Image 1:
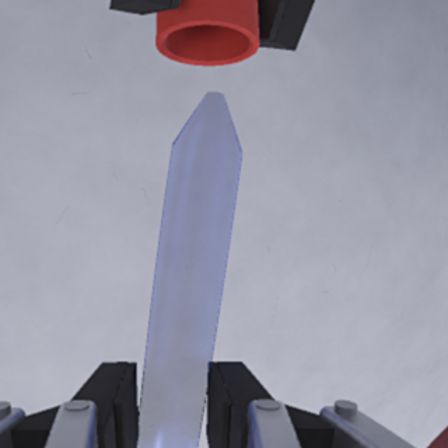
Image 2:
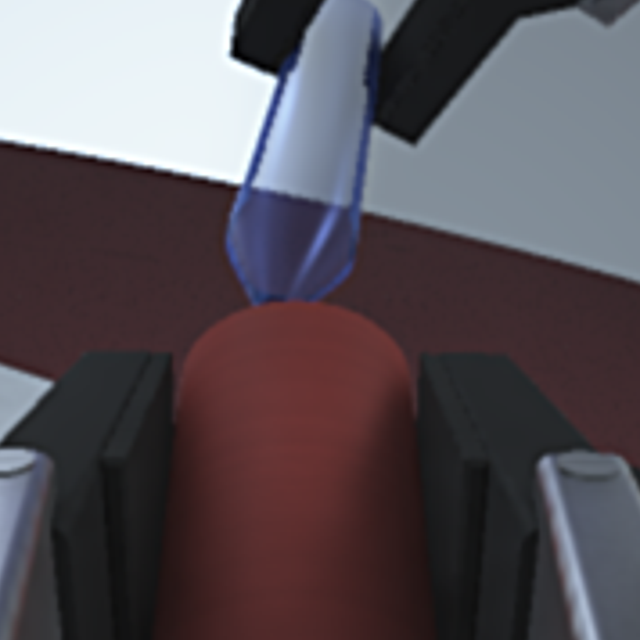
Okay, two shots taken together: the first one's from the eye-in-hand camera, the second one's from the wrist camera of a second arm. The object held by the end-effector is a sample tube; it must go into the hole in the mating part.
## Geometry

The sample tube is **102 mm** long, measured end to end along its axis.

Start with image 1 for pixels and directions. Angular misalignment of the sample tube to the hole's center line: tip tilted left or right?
right

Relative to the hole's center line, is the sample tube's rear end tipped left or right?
left
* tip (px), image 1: [215, 94]
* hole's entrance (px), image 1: [207, 46]
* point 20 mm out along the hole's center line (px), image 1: [207, 111]
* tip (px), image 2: [275, 312]
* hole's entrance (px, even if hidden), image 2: [295, 388]
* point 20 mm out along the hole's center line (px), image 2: [296, 282]
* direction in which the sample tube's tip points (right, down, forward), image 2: [-0.11, 0.70, -0.71]
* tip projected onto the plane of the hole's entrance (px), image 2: [273, 391]
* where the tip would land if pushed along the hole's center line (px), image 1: [214, 49]

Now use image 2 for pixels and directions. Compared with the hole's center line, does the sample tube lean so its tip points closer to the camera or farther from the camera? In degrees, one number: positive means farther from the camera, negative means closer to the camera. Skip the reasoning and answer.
-3.6

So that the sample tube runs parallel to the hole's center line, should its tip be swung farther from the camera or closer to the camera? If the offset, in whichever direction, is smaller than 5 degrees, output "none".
none
